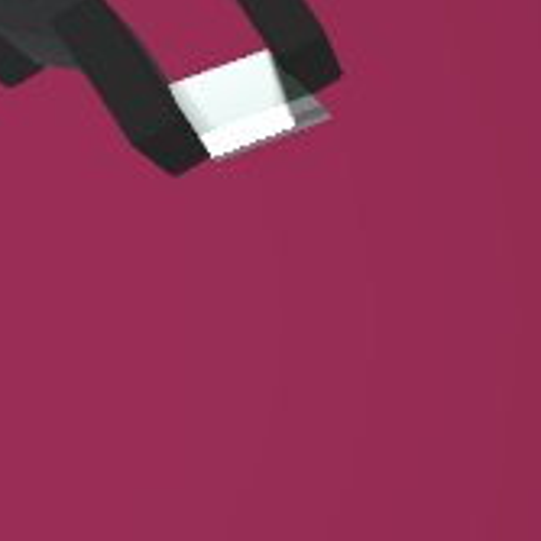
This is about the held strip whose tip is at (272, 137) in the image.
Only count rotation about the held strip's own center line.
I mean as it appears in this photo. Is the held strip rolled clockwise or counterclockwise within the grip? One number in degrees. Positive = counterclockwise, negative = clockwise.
-12
